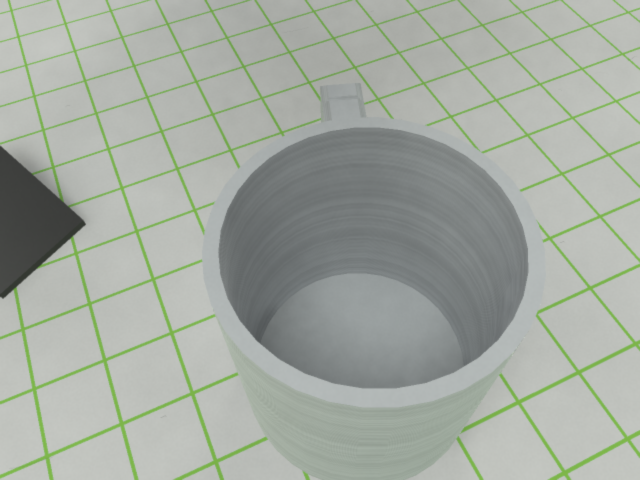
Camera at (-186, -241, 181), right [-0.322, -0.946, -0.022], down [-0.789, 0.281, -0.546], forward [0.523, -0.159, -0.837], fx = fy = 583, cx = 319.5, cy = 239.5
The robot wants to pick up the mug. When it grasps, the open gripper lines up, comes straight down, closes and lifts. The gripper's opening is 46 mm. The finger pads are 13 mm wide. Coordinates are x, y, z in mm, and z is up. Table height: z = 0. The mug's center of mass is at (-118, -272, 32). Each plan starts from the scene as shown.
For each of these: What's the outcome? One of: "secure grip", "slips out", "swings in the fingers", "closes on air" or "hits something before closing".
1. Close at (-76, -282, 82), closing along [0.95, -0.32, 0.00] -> closes on air
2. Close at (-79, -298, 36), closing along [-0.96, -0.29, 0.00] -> hits something before closing
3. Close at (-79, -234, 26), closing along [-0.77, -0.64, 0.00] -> hits something before closing
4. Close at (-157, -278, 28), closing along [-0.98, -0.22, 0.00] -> secure grip
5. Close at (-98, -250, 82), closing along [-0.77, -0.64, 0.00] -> closes on air
